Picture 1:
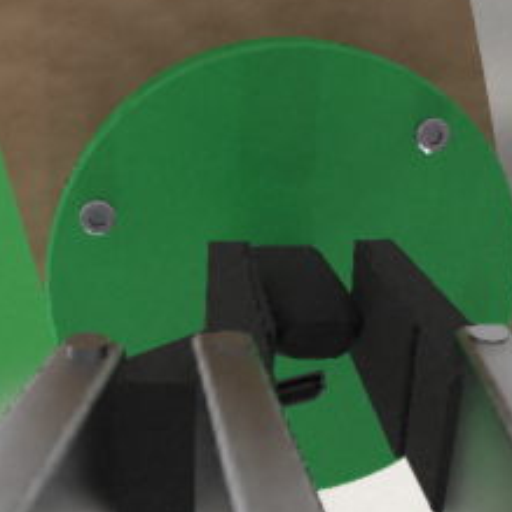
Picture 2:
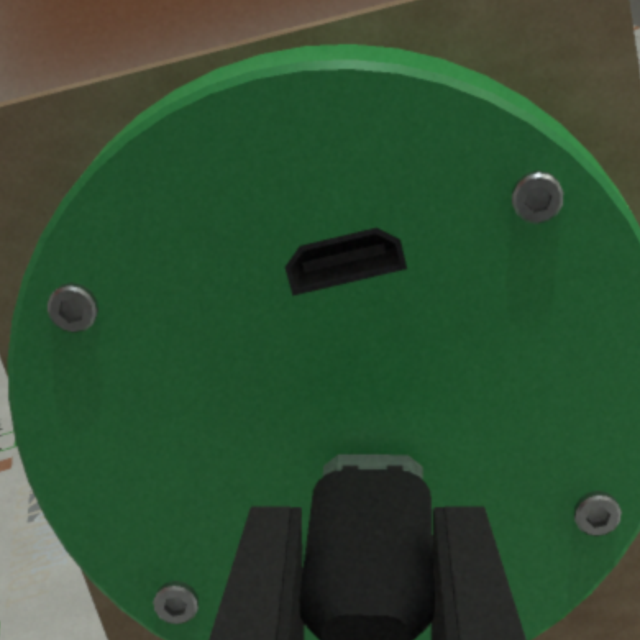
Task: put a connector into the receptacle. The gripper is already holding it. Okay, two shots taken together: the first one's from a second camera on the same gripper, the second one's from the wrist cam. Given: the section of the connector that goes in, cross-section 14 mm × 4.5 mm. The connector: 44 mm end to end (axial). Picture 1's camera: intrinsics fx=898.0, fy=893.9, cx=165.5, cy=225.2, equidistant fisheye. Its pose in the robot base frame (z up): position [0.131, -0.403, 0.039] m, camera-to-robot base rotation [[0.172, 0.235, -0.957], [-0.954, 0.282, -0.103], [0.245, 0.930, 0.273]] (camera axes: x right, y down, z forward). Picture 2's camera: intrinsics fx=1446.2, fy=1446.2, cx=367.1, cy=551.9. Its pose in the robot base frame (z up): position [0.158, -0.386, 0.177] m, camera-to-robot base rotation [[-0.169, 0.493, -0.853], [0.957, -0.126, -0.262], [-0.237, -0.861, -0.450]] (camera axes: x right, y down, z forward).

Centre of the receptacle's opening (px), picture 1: (287, 392)
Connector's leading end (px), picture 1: (274, 255)
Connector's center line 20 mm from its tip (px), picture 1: (291, 288)
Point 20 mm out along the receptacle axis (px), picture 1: (302, 441)
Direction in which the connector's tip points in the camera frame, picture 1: [-0.03, -0.24, 0.97]
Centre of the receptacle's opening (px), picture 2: (343, 259)
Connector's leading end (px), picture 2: (373, 468)
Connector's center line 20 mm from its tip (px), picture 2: (369, 536)
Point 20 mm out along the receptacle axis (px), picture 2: (340, 306)
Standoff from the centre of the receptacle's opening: 1.9 mm
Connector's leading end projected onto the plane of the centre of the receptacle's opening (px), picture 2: (373, 462)
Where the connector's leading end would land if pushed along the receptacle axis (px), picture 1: (272, 252)

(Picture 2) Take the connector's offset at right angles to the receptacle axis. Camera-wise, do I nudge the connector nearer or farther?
nearer

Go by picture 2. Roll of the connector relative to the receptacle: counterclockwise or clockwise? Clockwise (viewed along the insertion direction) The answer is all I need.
Clockwise

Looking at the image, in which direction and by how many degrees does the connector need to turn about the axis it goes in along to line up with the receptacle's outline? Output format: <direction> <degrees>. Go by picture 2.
counterclockwise 14

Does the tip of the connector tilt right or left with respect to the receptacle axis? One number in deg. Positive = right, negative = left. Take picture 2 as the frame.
1

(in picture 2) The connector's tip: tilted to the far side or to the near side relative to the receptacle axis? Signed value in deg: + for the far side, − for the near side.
-2
